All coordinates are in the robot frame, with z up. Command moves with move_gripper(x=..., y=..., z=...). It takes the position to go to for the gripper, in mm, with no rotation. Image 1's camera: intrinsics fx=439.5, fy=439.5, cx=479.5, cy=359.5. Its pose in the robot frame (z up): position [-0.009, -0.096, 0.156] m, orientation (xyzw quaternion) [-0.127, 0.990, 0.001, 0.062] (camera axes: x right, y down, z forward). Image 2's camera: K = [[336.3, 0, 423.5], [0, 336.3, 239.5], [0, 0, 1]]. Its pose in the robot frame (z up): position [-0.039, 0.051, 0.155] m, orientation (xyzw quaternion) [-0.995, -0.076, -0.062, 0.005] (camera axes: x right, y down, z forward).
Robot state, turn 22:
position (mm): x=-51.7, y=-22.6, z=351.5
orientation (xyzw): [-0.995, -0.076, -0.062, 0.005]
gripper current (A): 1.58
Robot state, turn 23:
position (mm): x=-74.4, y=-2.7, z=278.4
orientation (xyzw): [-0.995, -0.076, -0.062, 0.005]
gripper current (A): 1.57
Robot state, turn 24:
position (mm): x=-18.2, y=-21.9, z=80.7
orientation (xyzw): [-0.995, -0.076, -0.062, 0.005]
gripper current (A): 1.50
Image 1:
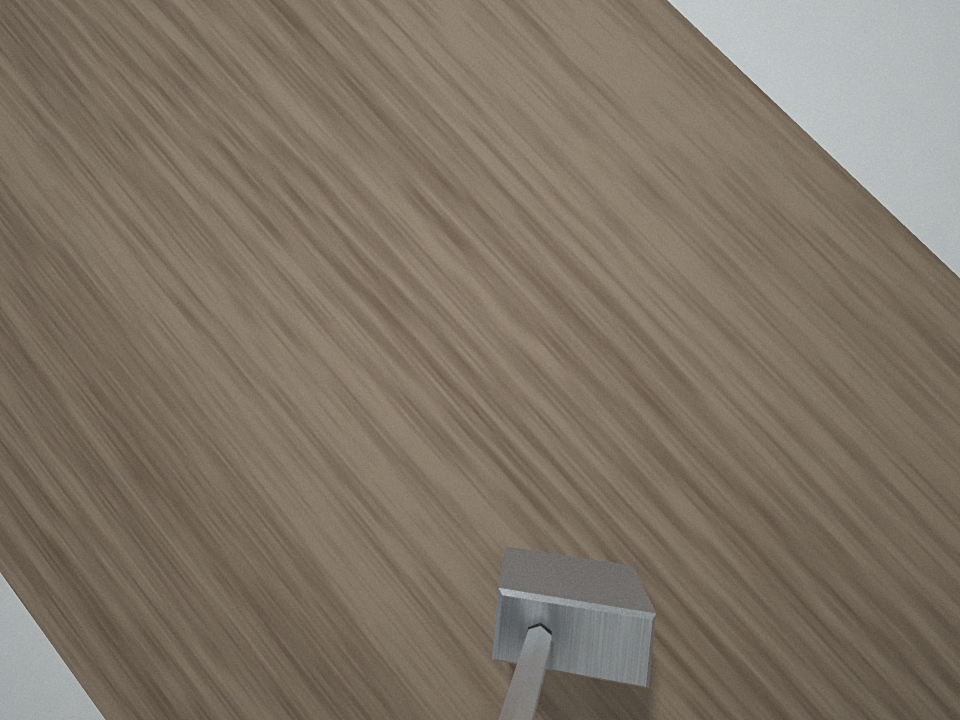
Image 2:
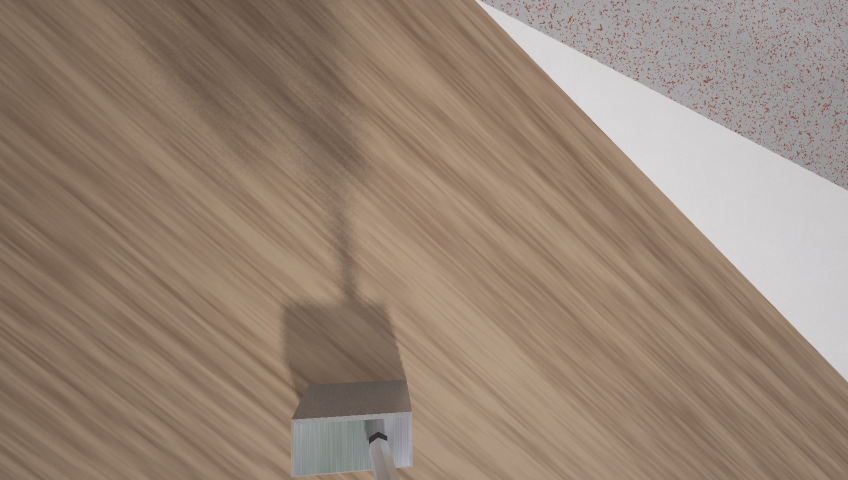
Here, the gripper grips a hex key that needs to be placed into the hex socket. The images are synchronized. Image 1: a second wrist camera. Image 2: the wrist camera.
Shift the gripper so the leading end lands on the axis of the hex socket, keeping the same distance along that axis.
move_gripper(x=-18.3, y=-21.3, z=80.7)
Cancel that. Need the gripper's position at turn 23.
x=-74.4, y=-2.7, z=278.4
